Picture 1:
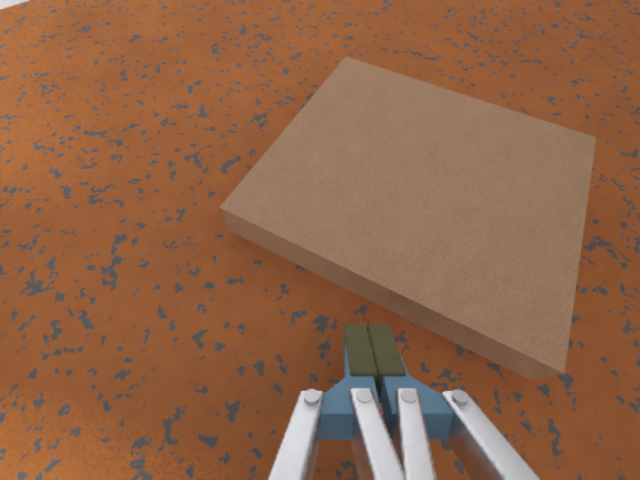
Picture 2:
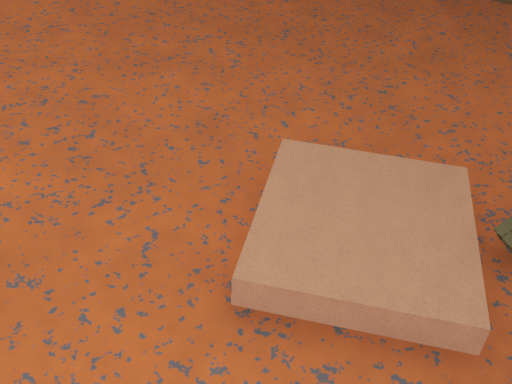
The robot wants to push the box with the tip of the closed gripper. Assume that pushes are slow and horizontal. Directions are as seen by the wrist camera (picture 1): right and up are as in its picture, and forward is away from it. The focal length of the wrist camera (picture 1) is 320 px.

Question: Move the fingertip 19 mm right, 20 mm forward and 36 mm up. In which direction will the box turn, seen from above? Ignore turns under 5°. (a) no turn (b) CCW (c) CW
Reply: a

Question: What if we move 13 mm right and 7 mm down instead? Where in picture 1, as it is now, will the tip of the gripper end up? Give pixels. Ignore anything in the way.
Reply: (398, 355)
